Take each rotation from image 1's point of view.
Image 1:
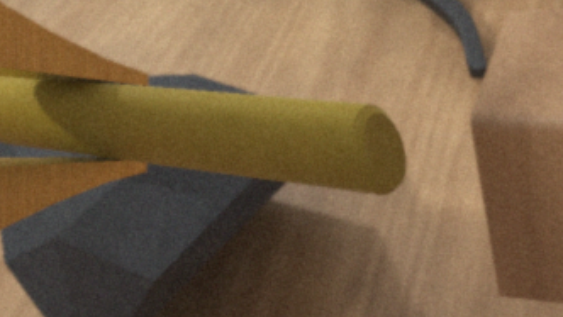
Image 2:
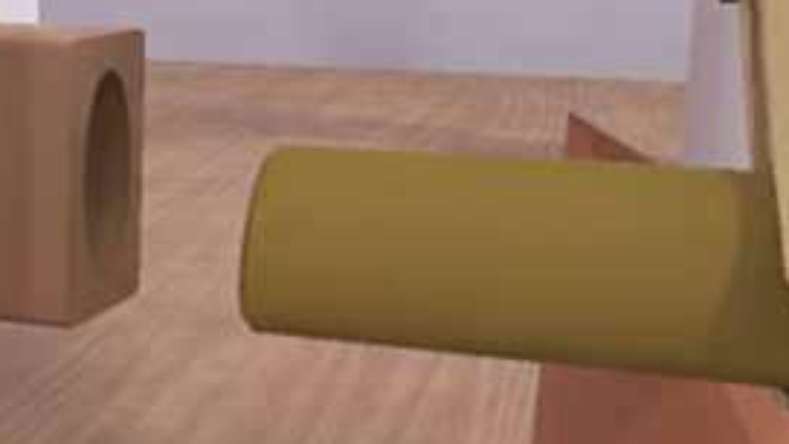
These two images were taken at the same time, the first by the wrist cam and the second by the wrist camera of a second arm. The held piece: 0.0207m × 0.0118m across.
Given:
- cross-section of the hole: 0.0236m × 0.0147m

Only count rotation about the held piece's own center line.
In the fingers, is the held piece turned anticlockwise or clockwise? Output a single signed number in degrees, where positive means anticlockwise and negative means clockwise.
-24.6
